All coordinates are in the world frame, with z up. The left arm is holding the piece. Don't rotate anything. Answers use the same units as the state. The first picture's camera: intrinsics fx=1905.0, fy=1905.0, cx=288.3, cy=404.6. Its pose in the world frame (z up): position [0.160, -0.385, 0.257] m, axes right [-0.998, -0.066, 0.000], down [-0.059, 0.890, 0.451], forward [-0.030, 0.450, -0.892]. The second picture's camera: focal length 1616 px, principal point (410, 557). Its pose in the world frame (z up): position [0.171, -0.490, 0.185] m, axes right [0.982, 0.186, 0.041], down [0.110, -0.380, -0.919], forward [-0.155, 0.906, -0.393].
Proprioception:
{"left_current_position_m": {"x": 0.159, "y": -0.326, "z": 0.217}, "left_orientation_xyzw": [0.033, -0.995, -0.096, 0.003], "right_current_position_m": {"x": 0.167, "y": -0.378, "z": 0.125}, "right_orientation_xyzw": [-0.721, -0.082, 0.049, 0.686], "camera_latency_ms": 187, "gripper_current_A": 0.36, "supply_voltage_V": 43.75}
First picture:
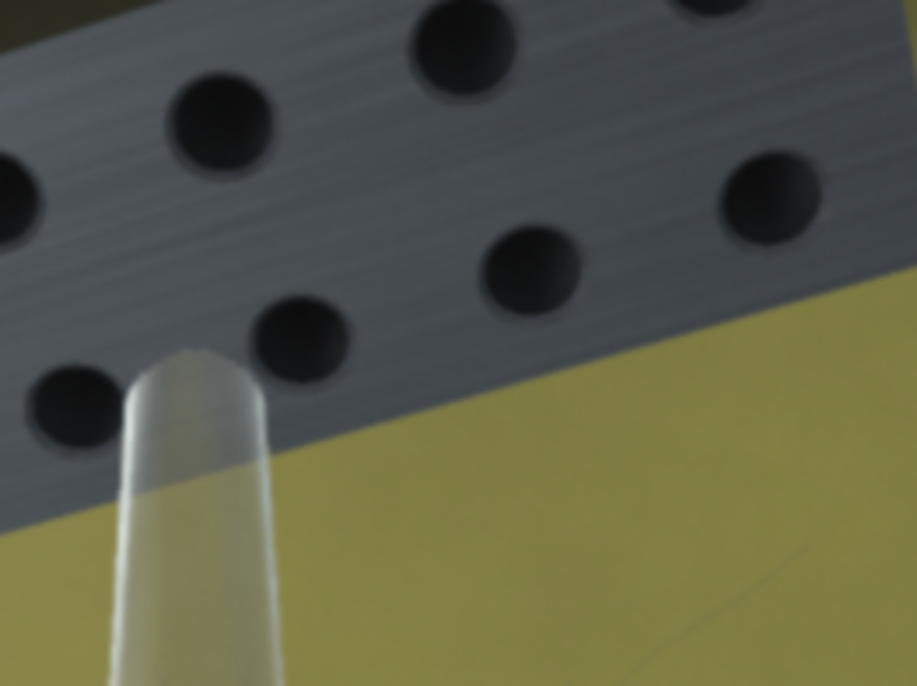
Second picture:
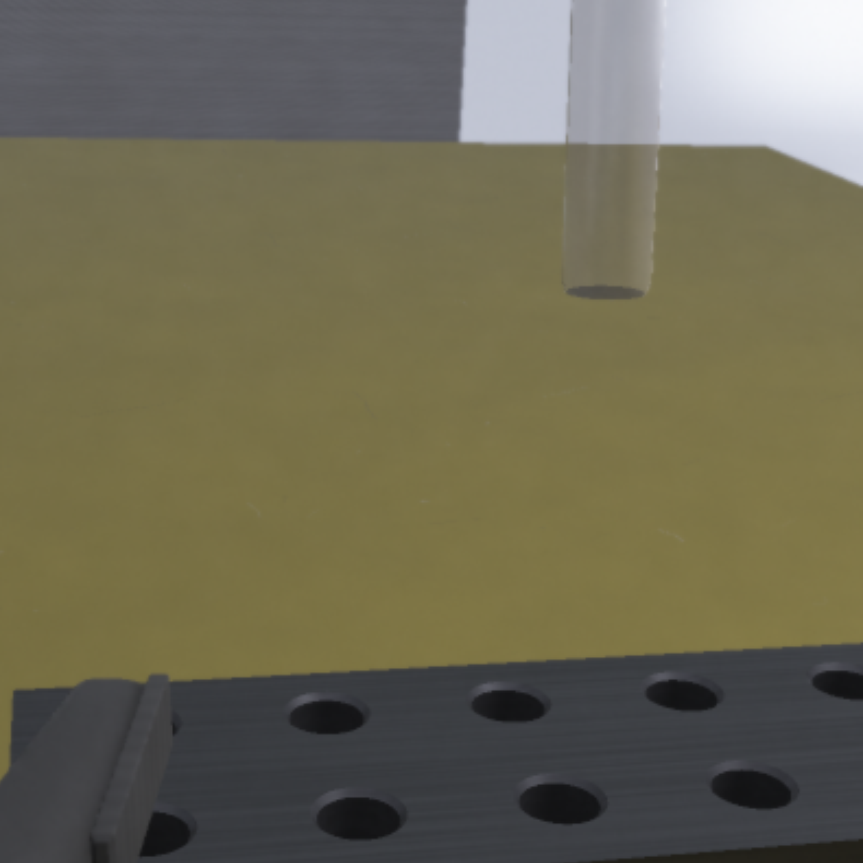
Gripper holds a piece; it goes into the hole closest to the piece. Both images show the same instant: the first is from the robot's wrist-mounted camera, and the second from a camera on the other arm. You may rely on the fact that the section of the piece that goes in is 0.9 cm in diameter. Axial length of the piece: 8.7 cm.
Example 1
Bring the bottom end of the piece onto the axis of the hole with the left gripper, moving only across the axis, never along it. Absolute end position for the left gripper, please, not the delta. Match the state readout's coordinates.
{"x": 0.159, "y": -0.325, "z": 0.217}
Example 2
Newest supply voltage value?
43.75 V
